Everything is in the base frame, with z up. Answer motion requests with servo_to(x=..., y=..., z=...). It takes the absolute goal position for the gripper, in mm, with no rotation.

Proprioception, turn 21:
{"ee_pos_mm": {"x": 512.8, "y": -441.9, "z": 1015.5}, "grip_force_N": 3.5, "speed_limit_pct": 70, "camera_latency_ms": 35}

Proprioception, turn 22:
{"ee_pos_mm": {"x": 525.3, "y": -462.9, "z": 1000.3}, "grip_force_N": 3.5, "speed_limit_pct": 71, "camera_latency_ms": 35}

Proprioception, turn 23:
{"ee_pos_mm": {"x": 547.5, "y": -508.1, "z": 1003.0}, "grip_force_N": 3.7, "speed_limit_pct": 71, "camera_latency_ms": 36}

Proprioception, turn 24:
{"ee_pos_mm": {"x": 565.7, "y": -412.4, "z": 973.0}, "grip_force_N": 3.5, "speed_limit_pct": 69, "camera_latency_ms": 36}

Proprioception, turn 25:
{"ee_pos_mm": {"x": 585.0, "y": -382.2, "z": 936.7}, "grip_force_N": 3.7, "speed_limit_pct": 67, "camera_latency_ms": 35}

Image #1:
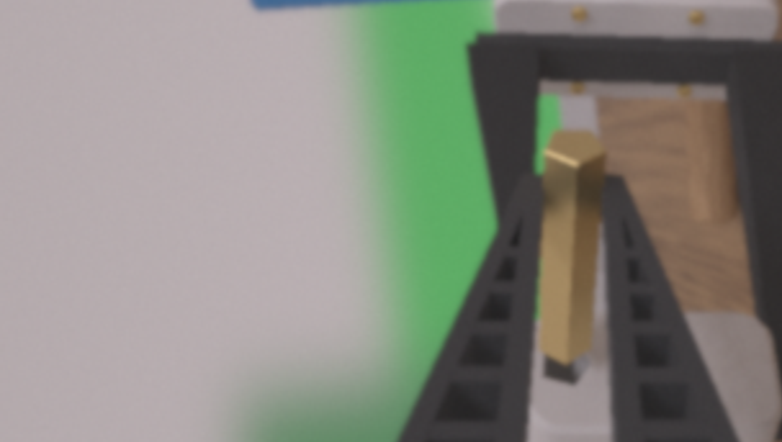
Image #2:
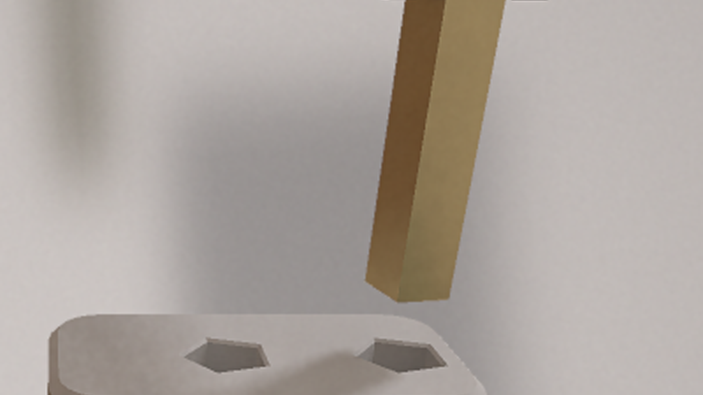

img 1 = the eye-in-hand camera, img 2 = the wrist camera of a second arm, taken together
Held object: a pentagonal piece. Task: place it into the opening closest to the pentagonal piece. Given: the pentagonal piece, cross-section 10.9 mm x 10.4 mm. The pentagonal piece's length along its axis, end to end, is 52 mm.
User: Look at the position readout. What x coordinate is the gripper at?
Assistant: 585.0 mm
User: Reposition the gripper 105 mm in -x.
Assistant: servo_to(x=480.0, y=-382.2, z=936.7)
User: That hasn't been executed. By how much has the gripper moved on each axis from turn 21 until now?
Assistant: {"x": 72.2, "y": 59.7, "z": -78.8}
